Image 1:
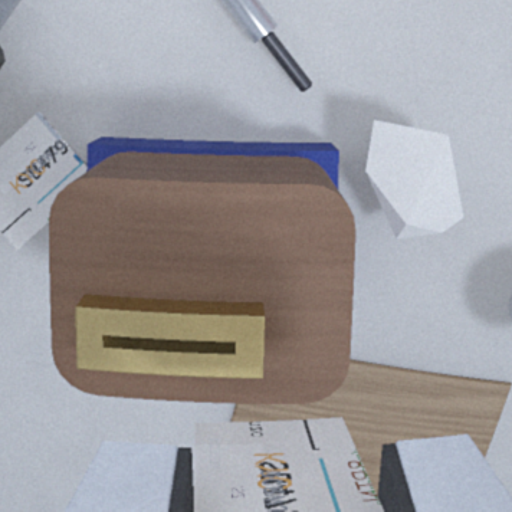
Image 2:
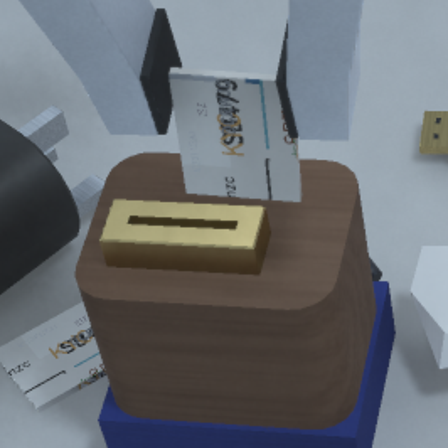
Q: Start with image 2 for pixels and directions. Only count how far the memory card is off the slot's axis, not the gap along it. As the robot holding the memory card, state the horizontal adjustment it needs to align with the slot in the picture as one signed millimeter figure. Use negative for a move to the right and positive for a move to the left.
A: +14.1 mm
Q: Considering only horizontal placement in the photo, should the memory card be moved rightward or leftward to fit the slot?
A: It should be moved leftward.
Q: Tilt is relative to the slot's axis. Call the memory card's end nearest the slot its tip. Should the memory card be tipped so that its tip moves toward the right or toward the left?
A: Its tip should move toward the right.
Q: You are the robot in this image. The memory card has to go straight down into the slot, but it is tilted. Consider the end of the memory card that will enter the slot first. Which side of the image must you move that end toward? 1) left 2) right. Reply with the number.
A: 2
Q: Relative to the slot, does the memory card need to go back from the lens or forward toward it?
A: Back from the lens, 13.7 mm.
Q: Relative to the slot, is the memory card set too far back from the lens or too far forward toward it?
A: Too far forward toward the lens, 13.7 mm.
